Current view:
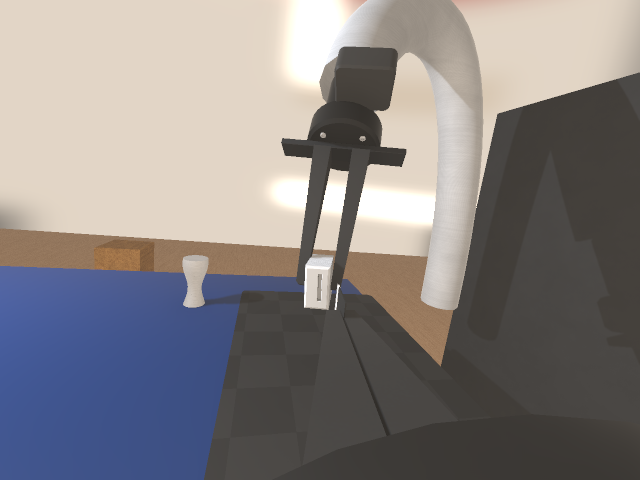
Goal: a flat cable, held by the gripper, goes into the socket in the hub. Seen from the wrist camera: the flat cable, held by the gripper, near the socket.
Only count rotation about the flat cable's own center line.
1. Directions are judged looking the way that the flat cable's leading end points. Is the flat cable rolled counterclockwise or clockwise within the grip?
clockwise
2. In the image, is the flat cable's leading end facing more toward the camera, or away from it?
away
